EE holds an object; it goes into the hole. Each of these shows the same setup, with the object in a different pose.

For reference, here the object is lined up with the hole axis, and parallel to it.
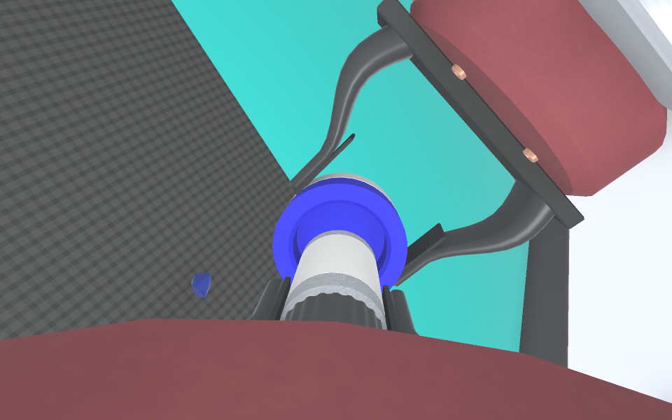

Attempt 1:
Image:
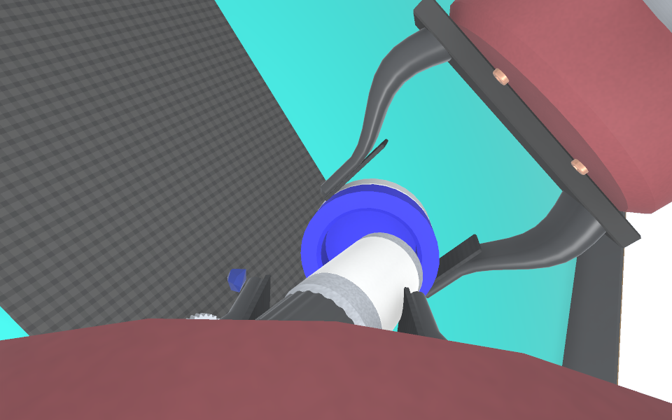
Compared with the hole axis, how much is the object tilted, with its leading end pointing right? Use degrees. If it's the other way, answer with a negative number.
21.9
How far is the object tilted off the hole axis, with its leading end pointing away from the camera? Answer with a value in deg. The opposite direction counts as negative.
-2.7
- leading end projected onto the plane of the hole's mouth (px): (387, 253)

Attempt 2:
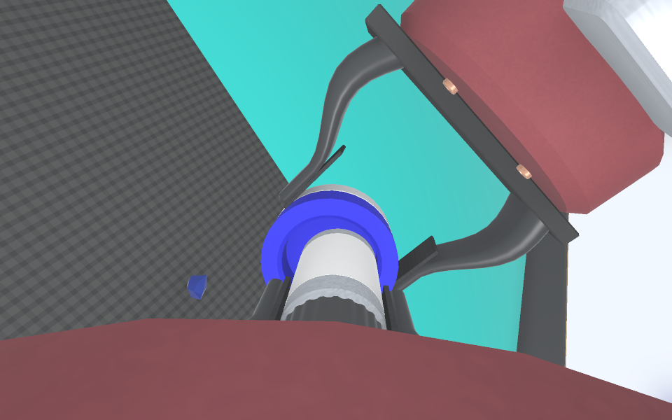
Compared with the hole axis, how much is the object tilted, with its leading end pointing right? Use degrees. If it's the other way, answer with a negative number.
-0.2
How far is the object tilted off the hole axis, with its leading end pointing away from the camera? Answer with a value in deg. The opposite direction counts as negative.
-0.9
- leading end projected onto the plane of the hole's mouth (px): (338, 252)

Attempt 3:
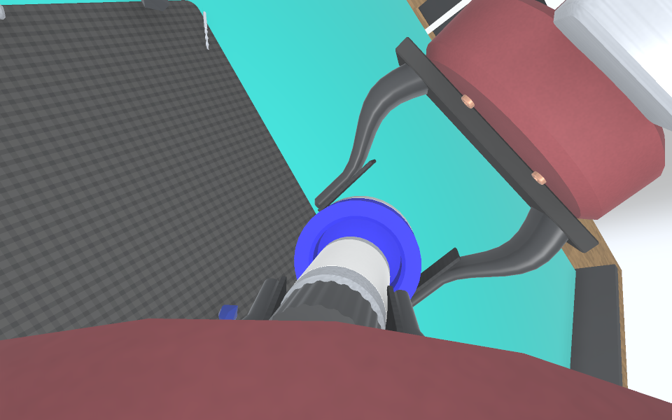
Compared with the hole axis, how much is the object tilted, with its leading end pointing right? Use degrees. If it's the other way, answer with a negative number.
1.5
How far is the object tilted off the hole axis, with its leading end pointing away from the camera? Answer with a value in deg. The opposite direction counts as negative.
-2.8
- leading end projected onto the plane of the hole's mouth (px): (357, 257)

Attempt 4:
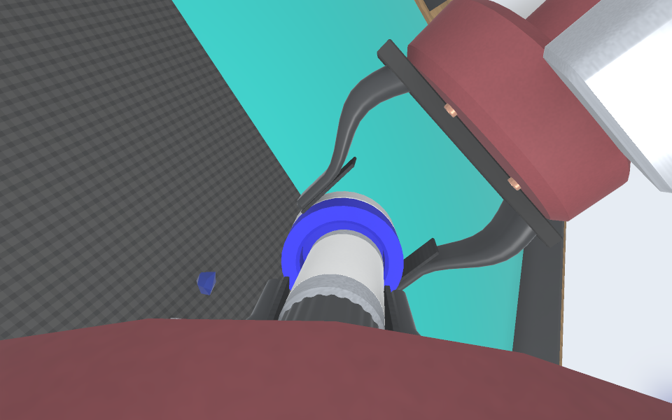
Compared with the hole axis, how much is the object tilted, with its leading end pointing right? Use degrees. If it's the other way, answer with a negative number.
4.7
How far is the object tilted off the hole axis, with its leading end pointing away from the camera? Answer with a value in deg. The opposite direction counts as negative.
0.4
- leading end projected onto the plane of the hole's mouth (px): (346, 237)
